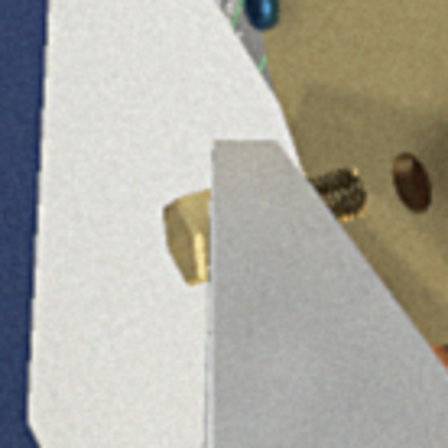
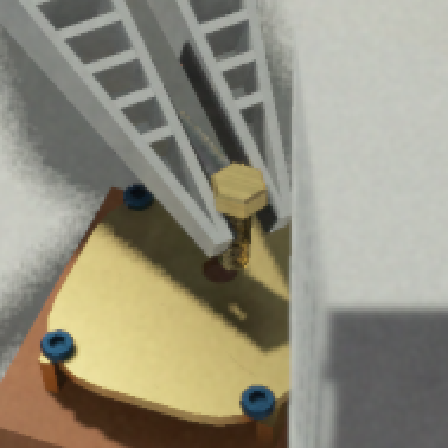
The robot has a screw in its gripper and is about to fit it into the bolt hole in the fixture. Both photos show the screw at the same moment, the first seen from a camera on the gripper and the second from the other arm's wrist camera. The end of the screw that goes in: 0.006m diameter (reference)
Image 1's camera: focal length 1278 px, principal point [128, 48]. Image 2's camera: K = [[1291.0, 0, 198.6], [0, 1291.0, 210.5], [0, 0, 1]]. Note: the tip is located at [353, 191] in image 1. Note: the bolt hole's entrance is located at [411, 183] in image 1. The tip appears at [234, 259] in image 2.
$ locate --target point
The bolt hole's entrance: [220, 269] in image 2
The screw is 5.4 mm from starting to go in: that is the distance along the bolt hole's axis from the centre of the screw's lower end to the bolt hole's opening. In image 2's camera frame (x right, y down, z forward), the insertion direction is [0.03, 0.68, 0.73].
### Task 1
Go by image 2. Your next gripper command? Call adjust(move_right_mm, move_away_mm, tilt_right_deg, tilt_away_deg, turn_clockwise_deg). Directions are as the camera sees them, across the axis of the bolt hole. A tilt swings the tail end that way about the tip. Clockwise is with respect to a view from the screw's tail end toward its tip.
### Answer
adjust(-2.7, 2.3, -3, 1, 0)
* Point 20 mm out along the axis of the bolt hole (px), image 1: [260, 228]
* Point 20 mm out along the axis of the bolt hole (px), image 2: [218, 199]
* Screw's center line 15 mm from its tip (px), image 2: [237, 207]
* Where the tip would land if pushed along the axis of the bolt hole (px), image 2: [234, 277]
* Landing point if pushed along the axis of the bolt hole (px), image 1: [392, 179]
